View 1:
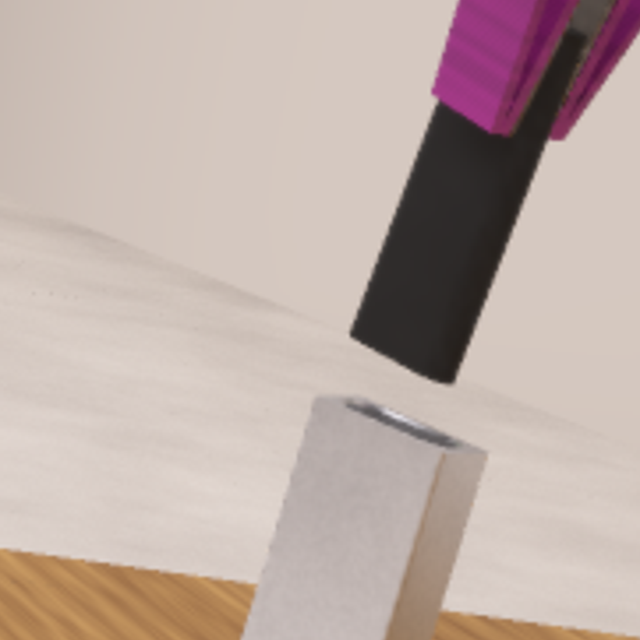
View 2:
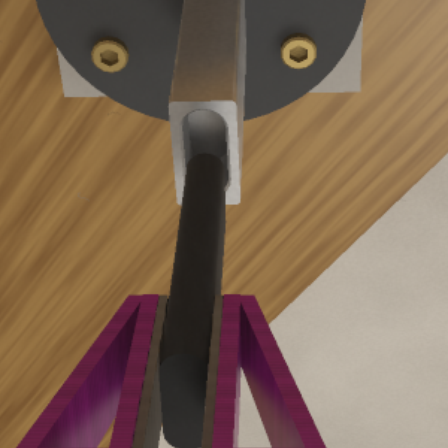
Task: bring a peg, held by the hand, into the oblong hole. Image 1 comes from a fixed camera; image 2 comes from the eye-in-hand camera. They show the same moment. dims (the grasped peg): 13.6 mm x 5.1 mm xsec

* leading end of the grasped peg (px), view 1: [401, 358]
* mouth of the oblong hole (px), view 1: [401, 423]
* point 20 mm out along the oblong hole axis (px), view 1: [456, 246]
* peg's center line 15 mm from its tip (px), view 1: [450, 229]
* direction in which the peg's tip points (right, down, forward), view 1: [-0.32, 0.93, 0.19]
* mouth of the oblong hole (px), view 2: [205, 154]
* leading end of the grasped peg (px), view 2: [206, 196]
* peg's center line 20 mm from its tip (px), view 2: [197, 286]
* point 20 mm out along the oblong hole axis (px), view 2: [197, 246]
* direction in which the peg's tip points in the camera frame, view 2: [0.00, -0.51, 0.86]
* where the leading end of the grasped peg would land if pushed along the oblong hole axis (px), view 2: [208, 168]
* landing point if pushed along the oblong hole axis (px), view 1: [383, 416]
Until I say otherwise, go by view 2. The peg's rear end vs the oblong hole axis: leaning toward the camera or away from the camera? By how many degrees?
toward, 4.4 degrees
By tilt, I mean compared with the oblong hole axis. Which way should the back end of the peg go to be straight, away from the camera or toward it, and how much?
Away from the camera, 4.4 degrees.
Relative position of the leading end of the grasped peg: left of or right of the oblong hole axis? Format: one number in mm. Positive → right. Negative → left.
+0.6
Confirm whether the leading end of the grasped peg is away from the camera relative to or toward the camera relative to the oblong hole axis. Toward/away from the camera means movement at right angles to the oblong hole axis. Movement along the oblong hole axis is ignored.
away
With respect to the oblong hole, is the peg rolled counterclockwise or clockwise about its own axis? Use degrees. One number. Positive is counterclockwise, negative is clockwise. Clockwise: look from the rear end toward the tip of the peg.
-1.2
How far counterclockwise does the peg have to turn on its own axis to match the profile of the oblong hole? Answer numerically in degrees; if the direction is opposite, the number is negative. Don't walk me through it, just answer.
+1.2
